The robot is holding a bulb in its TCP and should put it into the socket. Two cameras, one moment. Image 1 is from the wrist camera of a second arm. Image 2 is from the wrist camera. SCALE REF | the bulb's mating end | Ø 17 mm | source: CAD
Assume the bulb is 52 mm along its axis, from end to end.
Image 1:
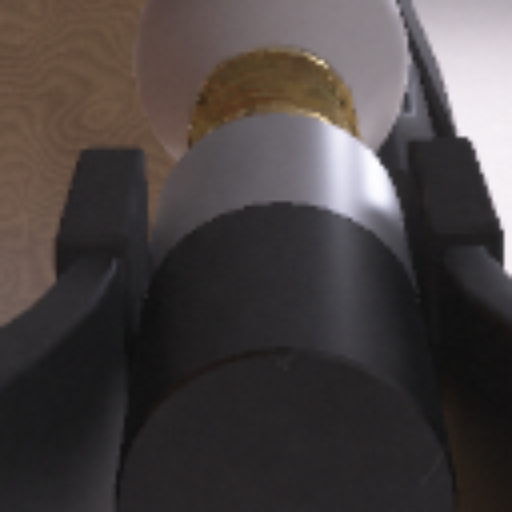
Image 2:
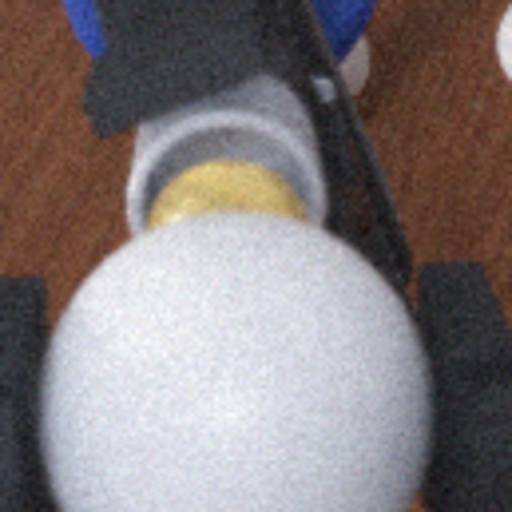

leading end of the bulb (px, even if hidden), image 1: x=275, y=194
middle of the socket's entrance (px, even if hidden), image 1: x=277, y=228
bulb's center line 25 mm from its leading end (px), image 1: x=272, y=94
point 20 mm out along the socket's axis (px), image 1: x=275, y=139
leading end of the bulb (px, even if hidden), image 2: x=228, y=234
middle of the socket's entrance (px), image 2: x=227, y=207
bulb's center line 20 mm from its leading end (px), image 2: x=232, y=319
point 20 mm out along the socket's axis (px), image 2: x=229, y=285
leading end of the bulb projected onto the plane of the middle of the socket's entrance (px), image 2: x=227, y=208
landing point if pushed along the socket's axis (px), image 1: x=276, y=229

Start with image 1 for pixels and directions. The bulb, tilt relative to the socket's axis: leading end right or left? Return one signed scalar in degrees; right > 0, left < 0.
0

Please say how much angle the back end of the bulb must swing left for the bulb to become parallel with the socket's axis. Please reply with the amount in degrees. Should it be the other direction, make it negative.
0

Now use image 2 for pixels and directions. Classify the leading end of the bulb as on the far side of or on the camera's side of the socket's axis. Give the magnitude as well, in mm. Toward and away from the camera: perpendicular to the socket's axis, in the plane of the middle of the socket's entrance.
0.1 mm to the far side
